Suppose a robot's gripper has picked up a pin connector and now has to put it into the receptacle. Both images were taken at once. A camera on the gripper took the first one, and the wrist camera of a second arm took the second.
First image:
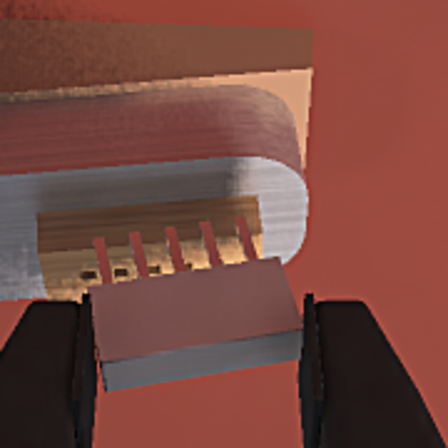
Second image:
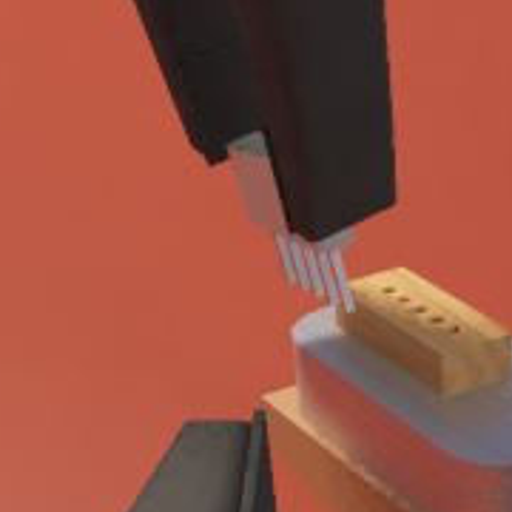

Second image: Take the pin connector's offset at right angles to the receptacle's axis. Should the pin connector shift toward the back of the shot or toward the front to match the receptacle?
Toward the back

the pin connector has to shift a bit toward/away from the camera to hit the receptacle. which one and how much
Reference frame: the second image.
away, 6.4 mm

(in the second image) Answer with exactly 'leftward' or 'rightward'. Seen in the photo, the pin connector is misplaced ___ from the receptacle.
leftward

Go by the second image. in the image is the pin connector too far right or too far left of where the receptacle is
too far left

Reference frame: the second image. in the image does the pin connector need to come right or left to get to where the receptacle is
right

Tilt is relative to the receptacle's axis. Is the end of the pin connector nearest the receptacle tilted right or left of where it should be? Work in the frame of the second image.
right

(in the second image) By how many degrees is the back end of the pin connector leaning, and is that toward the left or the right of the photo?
11°, toward the left.

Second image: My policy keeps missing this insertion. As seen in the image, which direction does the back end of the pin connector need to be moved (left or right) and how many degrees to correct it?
Right, 11 degrees
